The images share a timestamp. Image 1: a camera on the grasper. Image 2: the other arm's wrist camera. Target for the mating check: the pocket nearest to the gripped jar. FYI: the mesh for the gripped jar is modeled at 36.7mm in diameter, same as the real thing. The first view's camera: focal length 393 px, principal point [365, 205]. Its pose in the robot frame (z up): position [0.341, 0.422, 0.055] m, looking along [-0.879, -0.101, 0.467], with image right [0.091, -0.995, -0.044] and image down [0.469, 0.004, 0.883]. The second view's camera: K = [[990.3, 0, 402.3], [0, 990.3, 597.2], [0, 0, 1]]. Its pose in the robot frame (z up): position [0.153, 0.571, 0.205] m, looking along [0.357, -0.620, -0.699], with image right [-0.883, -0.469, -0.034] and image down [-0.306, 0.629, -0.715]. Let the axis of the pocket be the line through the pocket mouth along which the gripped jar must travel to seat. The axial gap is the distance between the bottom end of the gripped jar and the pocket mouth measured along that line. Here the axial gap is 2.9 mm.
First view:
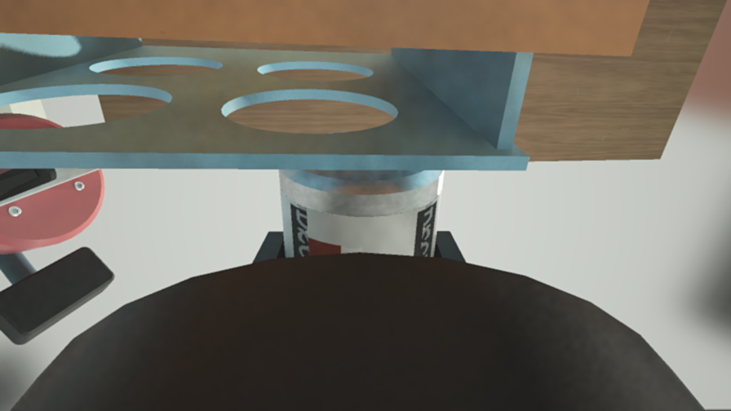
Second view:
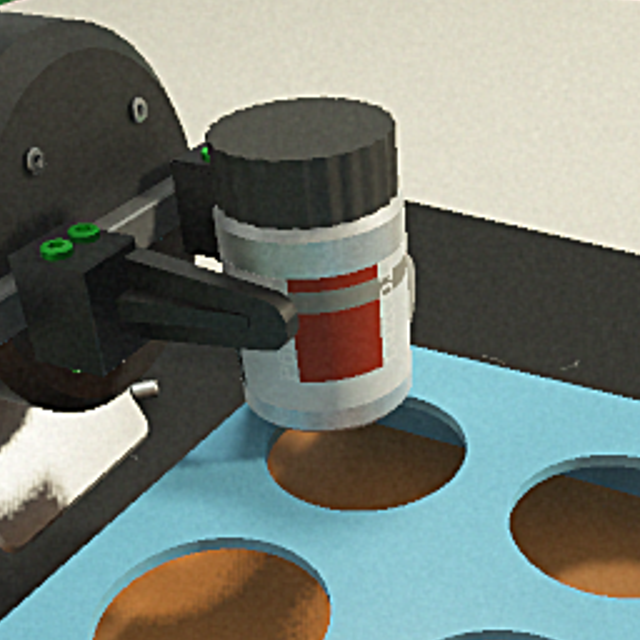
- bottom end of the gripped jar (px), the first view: [361, 151]
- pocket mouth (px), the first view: [312, 118]
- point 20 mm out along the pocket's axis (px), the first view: [313, 190]
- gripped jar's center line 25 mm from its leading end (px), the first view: [359, 246]
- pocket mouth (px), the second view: [366, 447]
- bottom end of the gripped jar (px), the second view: [328, 391]
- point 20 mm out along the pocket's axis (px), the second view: [359, 363]
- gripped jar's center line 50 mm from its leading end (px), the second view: [303, 157]
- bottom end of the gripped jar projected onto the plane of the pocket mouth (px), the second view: [330, 402]
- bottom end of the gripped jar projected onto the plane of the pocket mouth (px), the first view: [362, 139]

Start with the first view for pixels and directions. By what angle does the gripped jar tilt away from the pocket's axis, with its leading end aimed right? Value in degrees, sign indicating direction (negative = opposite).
-1

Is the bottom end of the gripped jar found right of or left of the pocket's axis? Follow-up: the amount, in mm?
right, 11.6 mm

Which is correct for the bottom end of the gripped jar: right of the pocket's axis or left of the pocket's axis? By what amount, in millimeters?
right, 11.6 mm

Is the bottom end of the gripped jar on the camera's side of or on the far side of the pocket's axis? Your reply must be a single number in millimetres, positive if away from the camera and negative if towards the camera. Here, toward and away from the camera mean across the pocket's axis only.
-15.3

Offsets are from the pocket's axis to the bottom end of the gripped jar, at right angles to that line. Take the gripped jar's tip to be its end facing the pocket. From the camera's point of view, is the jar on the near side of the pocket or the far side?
The near side.

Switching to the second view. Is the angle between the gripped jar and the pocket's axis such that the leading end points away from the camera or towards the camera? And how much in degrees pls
towards, 1 degree
